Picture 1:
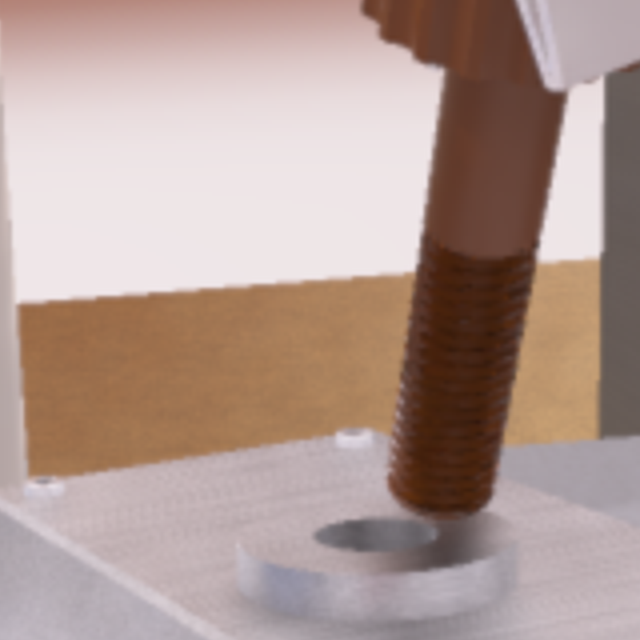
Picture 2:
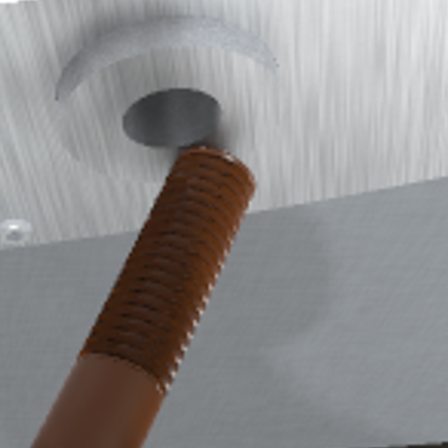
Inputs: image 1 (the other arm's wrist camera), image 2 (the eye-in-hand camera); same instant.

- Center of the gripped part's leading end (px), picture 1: (439, 486)
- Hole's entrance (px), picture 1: (375, 534)
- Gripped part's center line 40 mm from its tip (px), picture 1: (502, 105)
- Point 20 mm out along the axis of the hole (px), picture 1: (372, 311)
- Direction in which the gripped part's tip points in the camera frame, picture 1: [0.04, 0.71, 0.70]
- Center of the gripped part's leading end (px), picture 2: (215, 174)
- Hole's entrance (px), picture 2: (172, 119)
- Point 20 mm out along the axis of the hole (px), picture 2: (195, 277)
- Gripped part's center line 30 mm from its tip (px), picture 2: (114, 391)
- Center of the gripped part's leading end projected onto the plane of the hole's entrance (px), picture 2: (213, 158)
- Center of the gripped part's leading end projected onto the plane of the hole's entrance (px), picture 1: (439, 510)

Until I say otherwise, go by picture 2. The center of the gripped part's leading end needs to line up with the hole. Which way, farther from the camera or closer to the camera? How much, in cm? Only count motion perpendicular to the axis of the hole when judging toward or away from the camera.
Closer, 0.9 cm

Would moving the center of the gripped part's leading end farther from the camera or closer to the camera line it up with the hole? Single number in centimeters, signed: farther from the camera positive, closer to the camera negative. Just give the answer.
-0.9

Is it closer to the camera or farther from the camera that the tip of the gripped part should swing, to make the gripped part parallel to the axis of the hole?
Closer

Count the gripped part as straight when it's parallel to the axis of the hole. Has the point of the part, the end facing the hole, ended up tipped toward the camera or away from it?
Away from it

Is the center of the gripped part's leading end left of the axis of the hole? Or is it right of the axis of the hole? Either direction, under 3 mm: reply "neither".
Right

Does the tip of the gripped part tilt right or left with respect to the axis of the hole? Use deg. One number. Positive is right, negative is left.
26

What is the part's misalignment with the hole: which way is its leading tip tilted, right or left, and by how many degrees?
Right, 26 degrees
